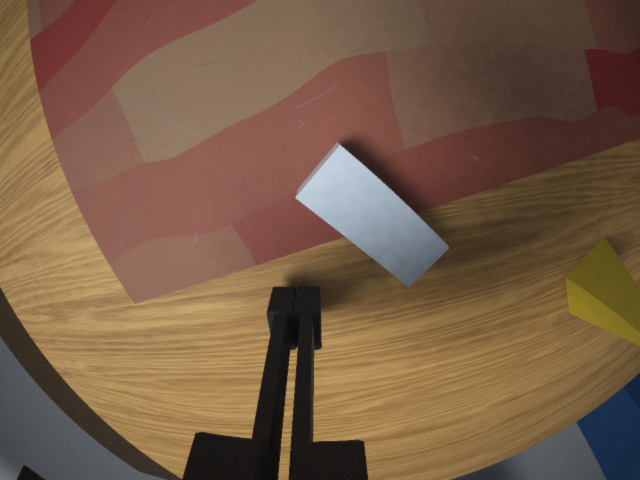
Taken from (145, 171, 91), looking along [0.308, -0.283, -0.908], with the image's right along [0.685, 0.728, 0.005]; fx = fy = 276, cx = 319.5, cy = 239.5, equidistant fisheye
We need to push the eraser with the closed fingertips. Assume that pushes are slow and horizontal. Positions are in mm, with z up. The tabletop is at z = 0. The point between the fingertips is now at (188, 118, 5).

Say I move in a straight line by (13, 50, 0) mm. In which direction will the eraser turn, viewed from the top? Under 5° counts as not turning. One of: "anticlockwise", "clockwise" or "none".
anticlockwise
